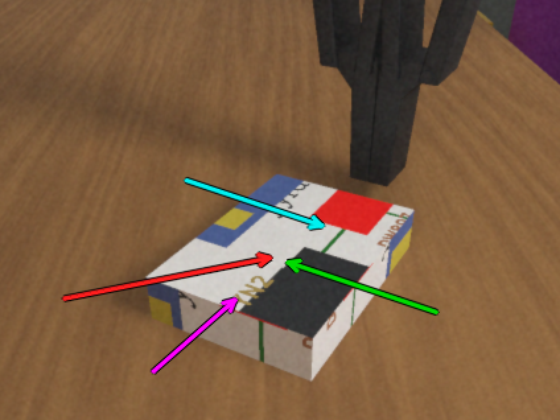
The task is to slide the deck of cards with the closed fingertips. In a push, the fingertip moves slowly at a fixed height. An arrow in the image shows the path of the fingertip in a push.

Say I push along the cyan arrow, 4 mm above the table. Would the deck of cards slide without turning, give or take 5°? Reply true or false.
false
